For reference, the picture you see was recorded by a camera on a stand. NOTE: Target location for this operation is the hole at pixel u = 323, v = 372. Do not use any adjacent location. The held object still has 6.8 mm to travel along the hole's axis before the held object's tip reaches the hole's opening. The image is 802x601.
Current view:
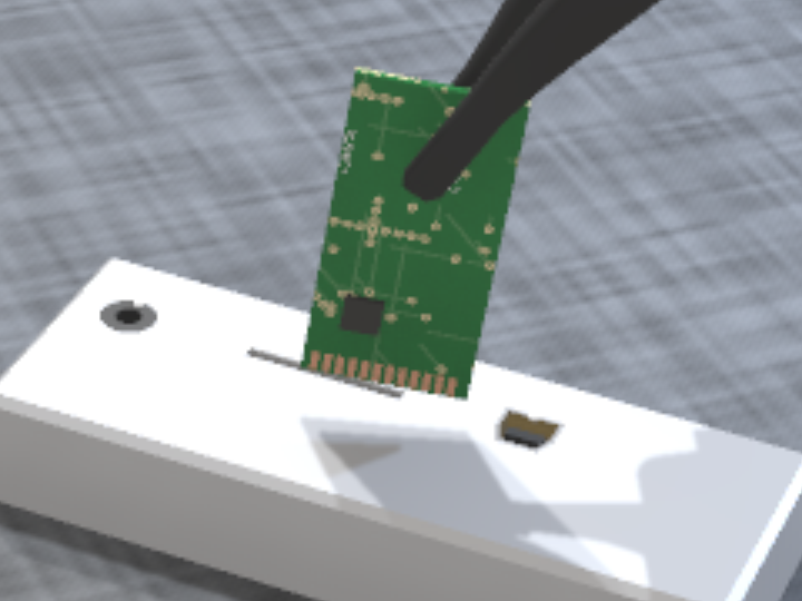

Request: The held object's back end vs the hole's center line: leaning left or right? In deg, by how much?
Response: 5° right
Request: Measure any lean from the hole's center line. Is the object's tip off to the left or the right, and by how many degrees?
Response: The left, 5°
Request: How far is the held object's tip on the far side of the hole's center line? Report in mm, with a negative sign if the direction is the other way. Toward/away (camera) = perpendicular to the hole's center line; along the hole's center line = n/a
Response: -11.3
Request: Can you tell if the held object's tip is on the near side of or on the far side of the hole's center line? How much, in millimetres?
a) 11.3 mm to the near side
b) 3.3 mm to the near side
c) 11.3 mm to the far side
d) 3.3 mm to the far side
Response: a
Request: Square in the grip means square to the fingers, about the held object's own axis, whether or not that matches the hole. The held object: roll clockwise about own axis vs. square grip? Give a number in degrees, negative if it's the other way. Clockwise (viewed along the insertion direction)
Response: 9
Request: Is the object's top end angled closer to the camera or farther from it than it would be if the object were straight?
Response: It's angled closer to the camera.
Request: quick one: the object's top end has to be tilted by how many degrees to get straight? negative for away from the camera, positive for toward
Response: -4°
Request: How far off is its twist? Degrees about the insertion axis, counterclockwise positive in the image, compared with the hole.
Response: +16
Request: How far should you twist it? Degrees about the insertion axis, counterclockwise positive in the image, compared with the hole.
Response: -16
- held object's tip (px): [383, 381]
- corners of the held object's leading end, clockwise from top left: [301, 362], [467, 395], [466, 401], [300, 368]
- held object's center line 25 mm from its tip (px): [409, 256]
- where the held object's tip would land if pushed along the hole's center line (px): [381, 417]
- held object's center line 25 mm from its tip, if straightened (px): [394, 248]
